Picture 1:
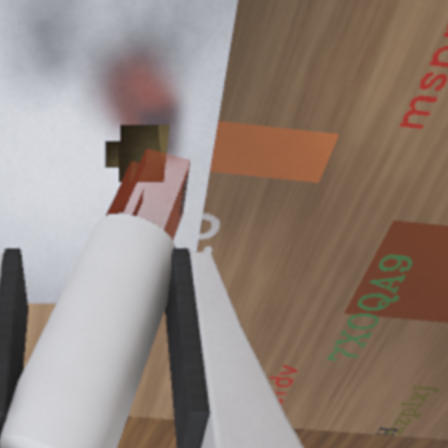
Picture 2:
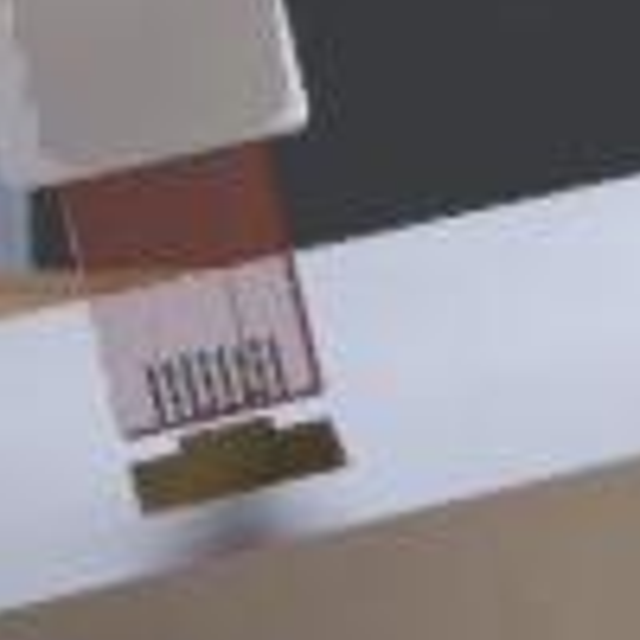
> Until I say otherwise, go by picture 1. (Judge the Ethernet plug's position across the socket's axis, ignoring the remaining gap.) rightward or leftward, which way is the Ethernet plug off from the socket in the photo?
rightward
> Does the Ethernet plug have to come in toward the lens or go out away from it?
in
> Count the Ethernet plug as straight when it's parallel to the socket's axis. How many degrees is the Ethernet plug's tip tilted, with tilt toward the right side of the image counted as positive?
20°
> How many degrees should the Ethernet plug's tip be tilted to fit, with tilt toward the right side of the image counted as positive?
-20°
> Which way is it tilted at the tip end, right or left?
right
